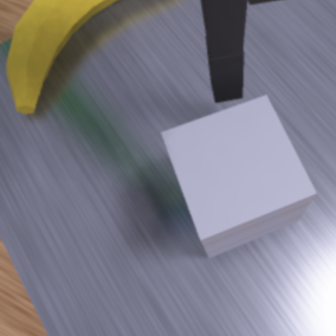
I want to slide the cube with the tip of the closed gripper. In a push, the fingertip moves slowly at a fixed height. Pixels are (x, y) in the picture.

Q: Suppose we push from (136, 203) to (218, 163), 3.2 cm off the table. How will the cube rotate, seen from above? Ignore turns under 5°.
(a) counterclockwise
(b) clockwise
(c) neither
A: b
